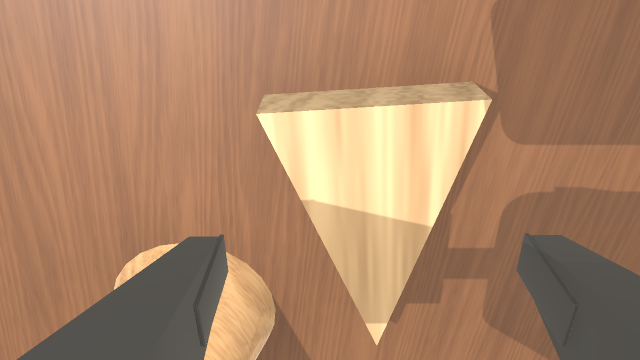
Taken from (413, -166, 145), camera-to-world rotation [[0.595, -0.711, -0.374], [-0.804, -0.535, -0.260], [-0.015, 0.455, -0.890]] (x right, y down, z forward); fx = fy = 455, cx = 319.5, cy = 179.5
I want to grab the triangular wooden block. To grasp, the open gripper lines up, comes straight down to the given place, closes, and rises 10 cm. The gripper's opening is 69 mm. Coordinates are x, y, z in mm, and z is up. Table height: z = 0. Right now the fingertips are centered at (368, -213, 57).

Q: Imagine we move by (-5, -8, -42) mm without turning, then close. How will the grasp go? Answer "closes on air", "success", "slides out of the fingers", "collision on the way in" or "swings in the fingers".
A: success

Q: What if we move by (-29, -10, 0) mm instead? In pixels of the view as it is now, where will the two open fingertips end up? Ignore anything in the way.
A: (200, 342) and (460, 342)

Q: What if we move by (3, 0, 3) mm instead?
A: (229, 253) and (534, 252)

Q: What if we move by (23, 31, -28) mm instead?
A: (190, 67) and (464, 64)
